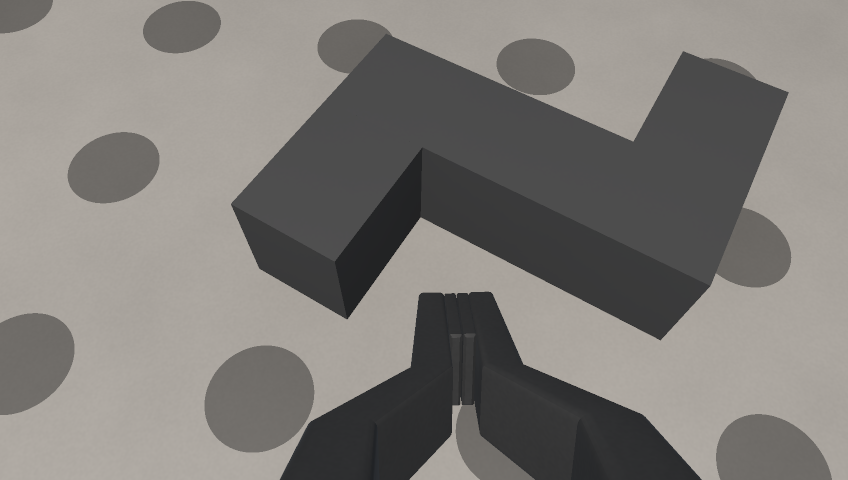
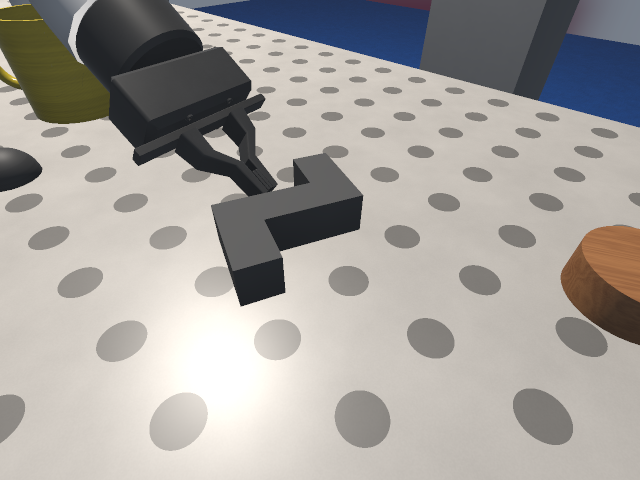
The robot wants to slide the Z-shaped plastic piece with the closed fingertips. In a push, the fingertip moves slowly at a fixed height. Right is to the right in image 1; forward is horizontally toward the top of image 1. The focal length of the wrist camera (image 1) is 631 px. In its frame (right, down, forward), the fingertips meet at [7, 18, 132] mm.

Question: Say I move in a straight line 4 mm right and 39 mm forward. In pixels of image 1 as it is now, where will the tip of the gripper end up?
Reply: [469, 174]

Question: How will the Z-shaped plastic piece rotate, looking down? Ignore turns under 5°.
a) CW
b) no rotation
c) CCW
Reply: a

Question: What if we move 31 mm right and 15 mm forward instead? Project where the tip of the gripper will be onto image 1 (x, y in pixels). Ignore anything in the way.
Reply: [593, 263]

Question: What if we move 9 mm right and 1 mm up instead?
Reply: [498, 324]

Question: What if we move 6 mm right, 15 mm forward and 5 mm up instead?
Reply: [484, 252]

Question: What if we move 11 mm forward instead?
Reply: [454, 279]
